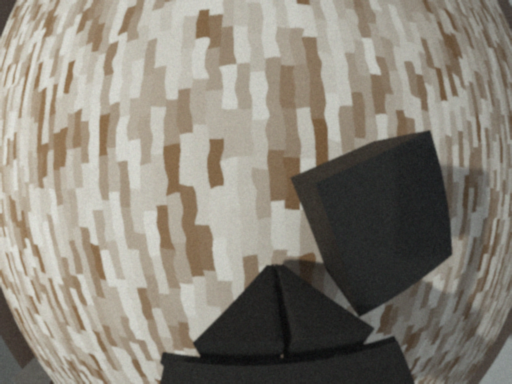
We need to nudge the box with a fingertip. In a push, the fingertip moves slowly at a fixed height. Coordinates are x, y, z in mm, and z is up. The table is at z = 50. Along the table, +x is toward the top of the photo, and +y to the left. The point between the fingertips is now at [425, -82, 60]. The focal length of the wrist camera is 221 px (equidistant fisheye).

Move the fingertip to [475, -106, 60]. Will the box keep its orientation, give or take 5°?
No.
